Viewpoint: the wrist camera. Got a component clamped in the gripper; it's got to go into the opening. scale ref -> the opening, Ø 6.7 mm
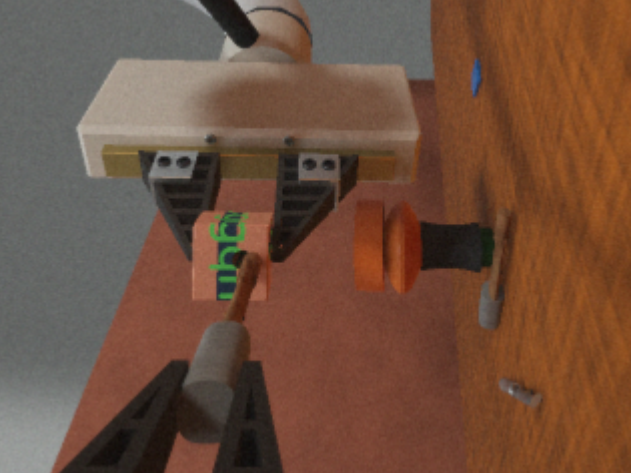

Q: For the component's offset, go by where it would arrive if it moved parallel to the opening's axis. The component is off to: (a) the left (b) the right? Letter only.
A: b
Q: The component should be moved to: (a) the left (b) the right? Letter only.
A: a
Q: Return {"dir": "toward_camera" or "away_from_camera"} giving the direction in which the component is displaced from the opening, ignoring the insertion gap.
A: {"dir": "toward_camera"}
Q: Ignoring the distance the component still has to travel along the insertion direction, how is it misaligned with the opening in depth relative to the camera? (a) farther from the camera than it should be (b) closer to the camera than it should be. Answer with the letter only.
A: b
